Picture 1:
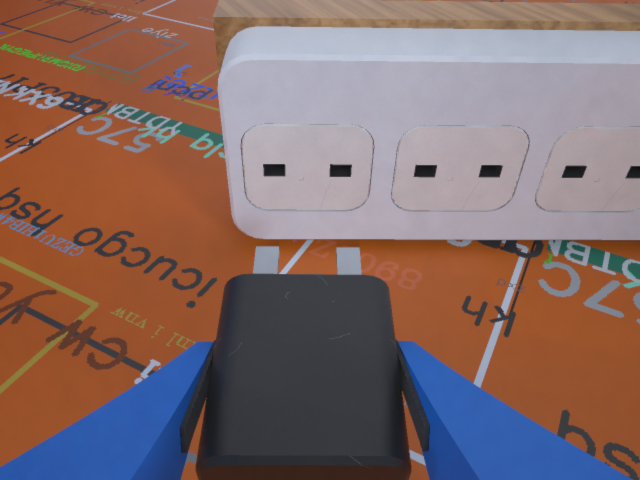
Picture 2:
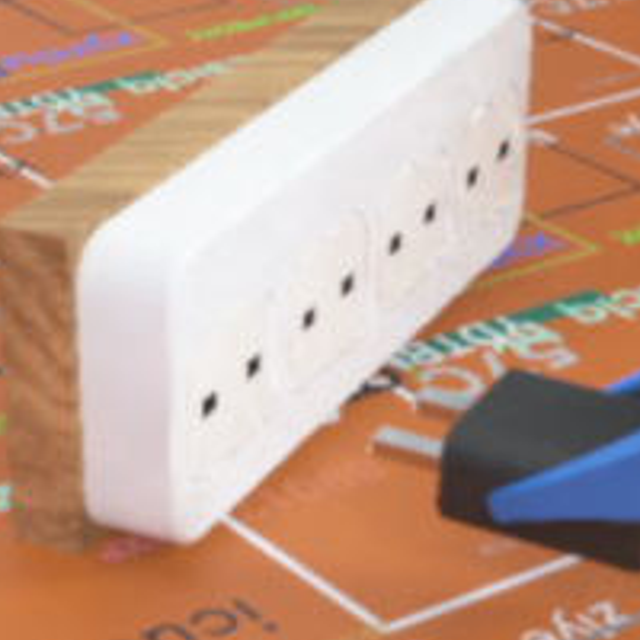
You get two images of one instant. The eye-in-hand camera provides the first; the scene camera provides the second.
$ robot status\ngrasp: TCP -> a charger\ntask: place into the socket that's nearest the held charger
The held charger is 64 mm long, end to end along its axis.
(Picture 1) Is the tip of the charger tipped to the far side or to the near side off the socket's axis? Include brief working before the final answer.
If it were straight, the charger would be seen about 42° from end-on
It's seen about 45° from end-on
Its back end leans 45 - 42 = 3° to the far side, so its tip points to the near side
Answer: near side
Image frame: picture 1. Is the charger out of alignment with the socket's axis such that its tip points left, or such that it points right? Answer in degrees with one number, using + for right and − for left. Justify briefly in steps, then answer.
Tip at (307, 250)
50 mm back along its center line: (304, 419)
If it were straight, that would be at (308, 413)
The difference has a component of 3.1 px left
At about 4.79 px/mm, that's 3.1 / 4.79 = 0.6 mm
Its back end leans asin(0.6 / 50) = 1° that way, so its tip points right
Answer: 1
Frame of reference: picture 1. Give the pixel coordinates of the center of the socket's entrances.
(307, 170)
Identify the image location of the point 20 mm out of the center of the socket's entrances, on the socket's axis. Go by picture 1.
(307, 207)
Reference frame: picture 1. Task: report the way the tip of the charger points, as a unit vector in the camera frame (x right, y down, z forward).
[0.00, -0.70, 0.72]
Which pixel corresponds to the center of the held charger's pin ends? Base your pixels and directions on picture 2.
(397, 419)
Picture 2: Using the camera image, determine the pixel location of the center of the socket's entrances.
(232, 385)
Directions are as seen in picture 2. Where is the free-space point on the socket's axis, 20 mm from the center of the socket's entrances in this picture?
(313, 402)
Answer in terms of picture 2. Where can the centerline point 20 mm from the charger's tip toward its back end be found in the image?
(482, 442)
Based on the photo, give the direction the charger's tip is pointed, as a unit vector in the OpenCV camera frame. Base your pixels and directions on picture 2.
[-0.89, -0.28, 0.35]
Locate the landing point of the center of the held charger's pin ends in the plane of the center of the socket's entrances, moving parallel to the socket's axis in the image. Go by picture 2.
(232, 383)
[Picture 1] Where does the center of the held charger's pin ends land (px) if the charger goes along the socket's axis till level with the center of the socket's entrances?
(307, 169)
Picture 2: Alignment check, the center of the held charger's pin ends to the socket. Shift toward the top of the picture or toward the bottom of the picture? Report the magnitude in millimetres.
0.3 mm down
